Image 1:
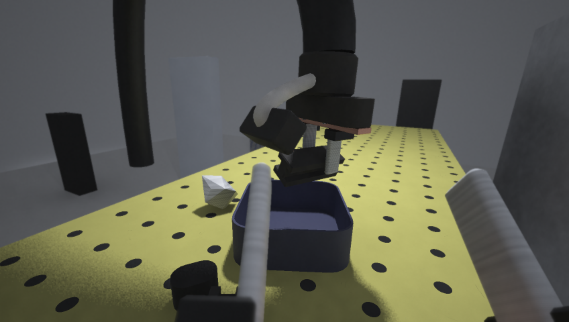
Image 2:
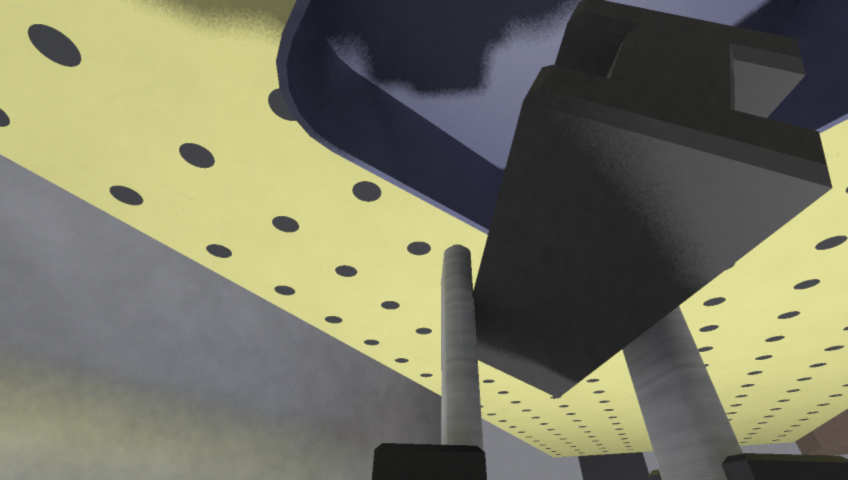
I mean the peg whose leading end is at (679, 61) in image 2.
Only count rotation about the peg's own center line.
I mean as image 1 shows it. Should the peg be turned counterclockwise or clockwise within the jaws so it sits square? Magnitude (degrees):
counterclockwise, 24.8°
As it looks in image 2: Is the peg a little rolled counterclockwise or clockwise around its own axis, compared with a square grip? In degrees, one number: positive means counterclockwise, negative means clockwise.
-24.8
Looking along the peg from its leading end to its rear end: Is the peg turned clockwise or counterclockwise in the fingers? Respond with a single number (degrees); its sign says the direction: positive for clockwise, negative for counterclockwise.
24.8
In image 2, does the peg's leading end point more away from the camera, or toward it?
toward
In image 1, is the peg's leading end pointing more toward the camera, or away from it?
toward
